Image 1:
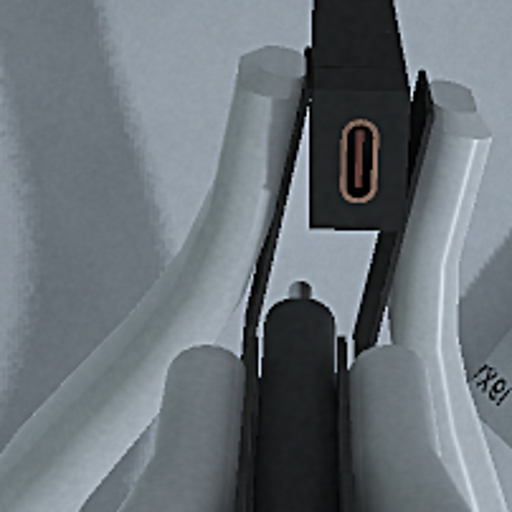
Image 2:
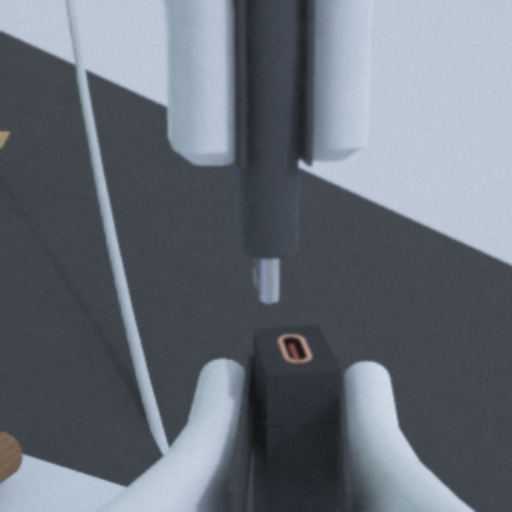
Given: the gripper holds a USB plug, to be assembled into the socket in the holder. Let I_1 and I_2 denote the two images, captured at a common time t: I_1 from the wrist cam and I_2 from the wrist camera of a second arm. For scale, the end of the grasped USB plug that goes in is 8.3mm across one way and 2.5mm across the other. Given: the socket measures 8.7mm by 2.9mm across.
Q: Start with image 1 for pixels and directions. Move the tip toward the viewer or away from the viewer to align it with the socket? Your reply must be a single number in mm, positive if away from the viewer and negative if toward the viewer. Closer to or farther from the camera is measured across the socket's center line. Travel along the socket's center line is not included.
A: -11.6
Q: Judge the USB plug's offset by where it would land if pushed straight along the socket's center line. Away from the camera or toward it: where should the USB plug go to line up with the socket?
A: Toward it
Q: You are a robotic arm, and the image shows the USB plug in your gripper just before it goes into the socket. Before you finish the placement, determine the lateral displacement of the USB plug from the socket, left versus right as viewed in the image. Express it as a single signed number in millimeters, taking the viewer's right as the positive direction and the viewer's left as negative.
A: -6.7 mm
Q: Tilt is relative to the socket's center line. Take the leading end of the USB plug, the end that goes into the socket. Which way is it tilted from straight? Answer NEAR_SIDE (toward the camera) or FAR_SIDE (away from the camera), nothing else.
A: NEAR_SIDE
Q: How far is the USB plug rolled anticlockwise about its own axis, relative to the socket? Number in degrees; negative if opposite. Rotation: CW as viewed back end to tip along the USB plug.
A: 1.7
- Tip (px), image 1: [300, 315]
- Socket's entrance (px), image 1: [359, 161]
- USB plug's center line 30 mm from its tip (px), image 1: [297, 487]
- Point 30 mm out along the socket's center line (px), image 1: [368, 277]
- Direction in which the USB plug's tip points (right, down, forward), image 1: [0.01, -0.35, 0.94]
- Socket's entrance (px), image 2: [294, 348]
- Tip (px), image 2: [265, 292]
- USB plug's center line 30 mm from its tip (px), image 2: [267, 67]
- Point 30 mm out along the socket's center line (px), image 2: [296, 154]
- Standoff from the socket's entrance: 14.0 mm
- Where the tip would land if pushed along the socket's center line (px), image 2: [265, 387]
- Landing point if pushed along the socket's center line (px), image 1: [301, 259]
